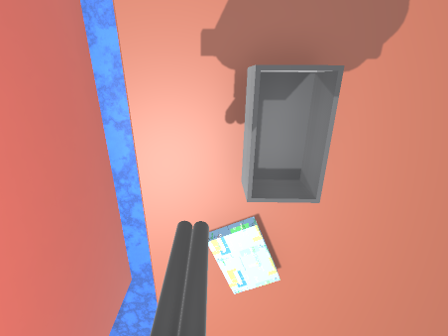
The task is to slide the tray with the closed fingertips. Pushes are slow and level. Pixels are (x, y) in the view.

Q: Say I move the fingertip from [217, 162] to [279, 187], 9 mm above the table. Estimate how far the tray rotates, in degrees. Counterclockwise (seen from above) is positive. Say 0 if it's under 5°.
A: 35
